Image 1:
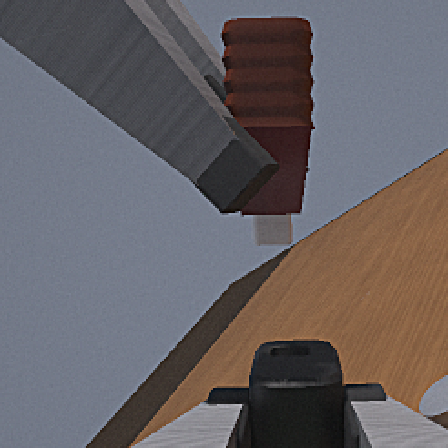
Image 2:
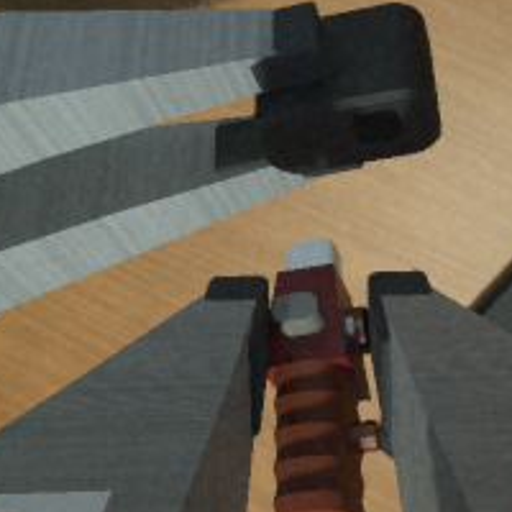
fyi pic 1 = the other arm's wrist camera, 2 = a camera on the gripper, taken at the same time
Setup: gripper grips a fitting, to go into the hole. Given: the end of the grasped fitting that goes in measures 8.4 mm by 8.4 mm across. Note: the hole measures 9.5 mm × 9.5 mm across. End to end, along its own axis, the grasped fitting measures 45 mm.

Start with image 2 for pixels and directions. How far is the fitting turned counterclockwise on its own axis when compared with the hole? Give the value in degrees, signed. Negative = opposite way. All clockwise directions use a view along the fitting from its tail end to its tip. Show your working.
Across its tip, its midline runs from (292, 256) to (336, 248)
Matched to the hole, that would run from (292, 256) to (336, 248)
So it's rolled about 0°
Final answer: 0
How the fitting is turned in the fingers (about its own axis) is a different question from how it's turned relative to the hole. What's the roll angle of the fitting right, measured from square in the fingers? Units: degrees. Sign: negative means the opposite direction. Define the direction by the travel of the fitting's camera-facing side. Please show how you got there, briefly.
Across its tip, its midline runs from (292, 256) to (336, 248)
Square in the fingers, that would run from (291, 253) to (337, 251)
So it's rolled about 14° left
Final answer: -14
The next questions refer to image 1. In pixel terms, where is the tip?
(272, 243)
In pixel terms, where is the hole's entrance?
(290, 350)
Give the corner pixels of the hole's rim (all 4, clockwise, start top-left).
(270, 346), (309, 345), (310, 355), (269, 356)
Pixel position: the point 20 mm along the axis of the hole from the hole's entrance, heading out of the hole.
(288, 268)
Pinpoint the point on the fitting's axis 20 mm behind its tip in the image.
(270, 149)
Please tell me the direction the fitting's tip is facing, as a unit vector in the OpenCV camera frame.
[0.02, 0.99, 0.13]
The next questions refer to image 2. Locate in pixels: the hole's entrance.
(377, 128)
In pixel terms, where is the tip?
(314, 252)
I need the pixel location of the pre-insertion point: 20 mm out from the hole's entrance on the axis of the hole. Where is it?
(385, 215)
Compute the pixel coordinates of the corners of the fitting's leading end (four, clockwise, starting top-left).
(285, 244), (330, 237), (341, 260), (298, 267)
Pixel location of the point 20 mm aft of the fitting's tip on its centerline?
(317, 360)
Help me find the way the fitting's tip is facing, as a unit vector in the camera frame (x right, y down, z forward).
[-0.04, -0.78, 0.62]
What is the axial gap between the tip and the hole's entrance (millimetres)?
27.1
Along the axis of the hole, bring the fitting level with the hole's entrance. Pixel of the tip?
(311, 130)
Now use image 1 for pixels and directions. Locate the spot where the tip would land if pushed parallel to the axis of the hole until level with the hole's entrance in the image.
(276, 365)
